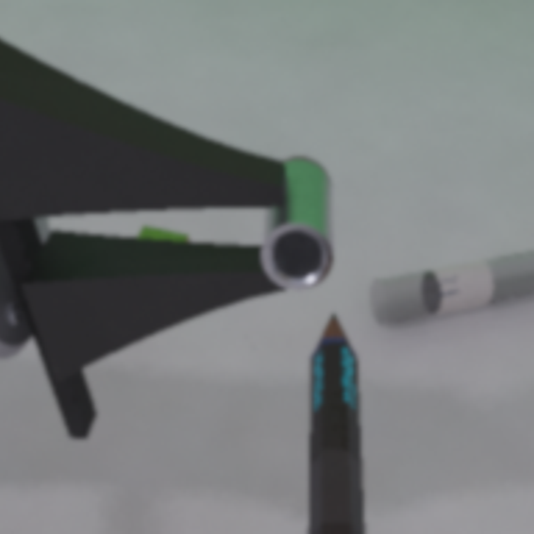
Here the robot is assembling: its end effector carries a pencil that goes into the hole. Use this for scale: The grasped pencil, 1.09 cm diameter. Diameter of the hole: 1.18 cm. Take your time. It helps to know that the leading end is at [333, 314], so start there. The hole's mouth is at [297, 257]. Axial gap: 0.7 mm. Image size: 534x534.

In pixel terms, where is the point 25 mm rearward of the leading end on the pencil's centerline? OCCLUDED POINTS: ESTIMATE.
[334, 378]

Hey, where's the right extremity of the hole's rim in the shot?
[323, 258]

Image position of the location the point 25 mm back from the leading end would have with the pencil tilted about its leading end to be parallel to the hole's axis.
[334, 378]

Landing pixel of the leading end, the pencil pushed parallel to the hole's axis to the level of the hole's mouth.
[333, 313]

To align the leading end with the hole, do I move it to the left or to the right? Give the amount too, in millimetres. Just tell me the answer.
8.6 mm left

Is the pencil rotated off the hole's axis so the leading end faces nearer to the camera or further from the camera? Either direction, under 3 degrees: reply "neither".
neither

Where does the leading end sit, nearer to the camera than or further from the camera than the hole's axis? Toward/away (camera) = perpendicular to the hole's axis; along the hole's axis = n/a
further

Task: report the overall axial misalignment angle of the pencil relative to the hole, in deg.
0
